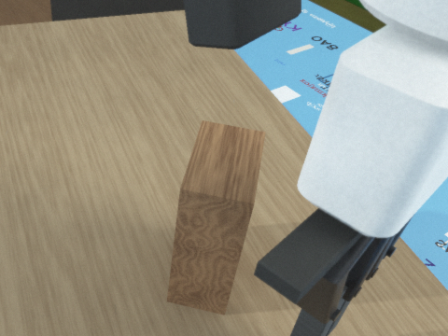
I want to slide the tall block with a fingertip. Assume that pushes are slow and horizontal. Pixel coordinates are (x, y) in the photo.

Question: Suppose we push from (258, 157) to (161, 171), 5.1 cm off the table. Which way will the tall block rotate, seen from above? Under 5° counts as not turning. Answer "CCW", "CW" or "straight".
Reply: CCW
